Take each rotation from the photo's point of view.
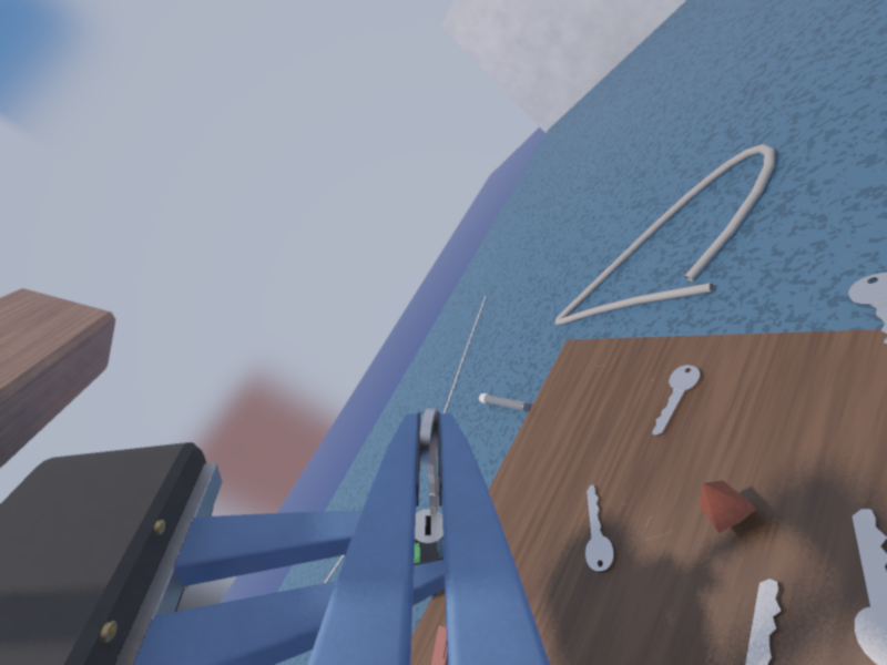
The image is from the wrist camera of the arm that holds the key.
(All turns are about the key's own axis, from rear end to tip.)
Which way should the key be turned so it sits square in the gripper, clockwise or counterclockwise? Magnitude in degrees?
counterclockwise, 11°
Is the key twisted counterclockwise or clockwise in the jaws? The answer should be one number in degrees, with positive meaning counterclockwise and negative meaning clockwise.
-11
